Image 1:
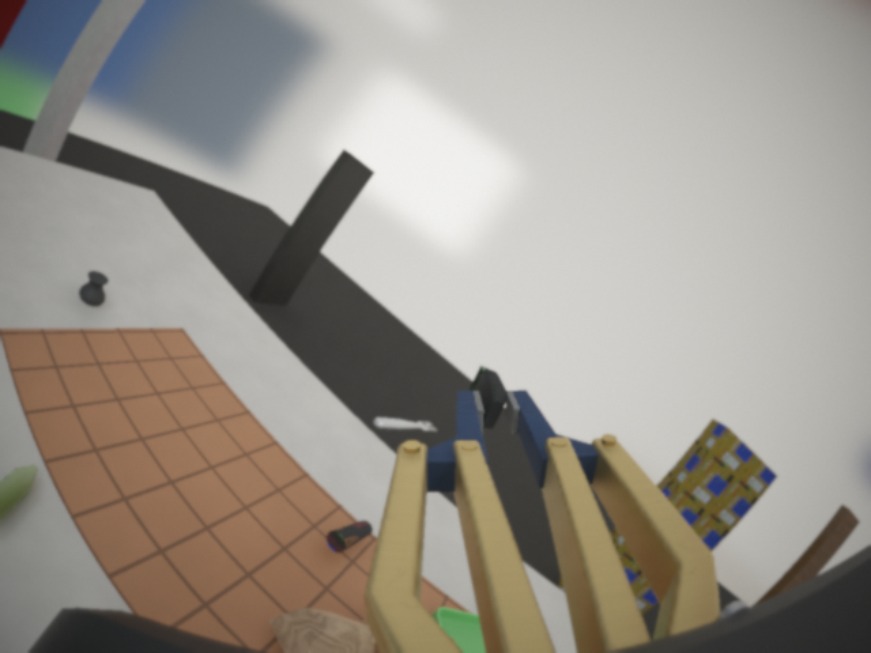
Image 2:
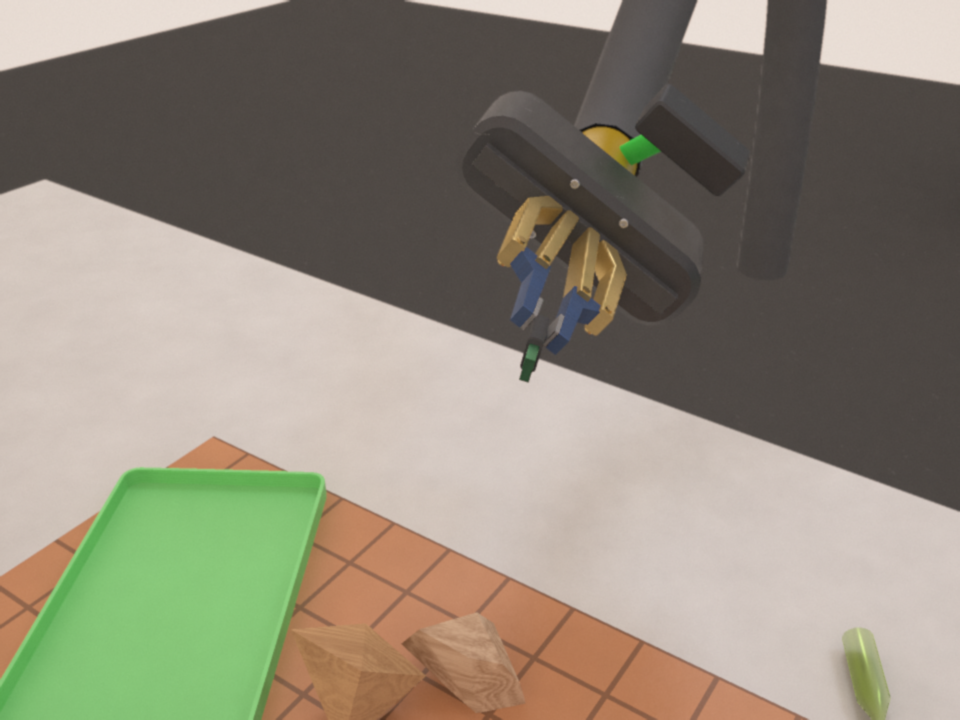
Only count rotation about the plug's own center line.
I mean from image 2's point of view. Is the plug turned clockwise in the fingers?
no

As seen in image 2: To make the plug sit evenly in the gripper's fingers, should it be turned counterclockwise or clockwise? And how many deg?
clockwise, 23°

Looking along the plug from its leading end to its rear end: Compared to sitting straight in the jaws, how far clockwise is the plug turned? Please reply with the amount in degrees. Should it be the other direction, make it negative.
-23

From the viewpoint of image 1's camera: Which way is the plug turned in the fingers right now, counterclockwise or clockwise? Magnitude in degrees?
clockwise, 23°
